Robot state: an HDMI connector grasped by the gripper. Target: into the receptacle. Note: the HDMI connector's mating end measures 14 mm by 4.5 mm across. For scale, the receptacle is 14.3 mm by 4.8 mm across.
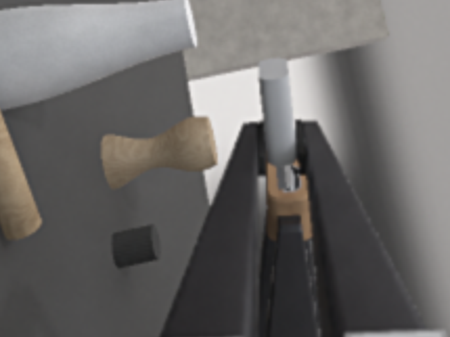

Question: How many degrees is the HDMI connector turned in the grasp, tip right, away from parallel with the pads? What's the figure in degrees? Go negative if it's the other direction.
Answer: +4

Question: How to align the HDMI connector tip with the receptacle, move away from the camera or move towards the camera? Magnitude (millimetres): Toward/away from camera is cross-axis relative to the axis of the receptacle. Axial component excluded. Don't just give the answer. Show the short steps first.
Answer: Tip at (284, 178), receptacle at (291, 177)
Gap along the axis ≈ 11.1 mm
Pushed straight in, it lands at (285, 206)
Its miss has a component of 28.5 px towards the camera
Scale that way ≈ 1.87 px/mm
Offset = 28.5 / 1.87 = 15.2 mm
=> away, 15.2 mm

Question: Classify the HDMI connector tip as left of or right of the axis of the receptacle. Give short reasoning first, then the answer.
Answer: Tip at (284, 178), receptacle at (291, 177)
Gap along the axis ≈ 11.1 mm
Pushed straight in, it lands at (285, 206)
Its miss has a component of 7.0 px left
Scale that way ≈ 2.99 px/mm
Offset = 7.0 / 2.99 = 2.3 mm
=> left

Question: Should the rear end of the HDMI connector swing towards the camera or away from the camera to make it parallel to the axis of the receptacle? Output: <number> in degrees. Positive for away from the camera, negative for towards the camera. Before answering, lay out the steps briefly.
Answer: If it were straight, the HDMI connector would be seen about 54° from end-on
It's seen about 60° from end-on
Its rear end leans 60 - 54 = 6° away from the camera, so its tip points towards the camera
=> -6

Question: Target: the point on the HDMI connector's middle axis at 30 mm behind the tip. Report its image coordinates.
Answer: (275, 90)

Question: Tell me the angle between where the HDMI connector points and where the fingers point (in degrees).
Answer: 97°
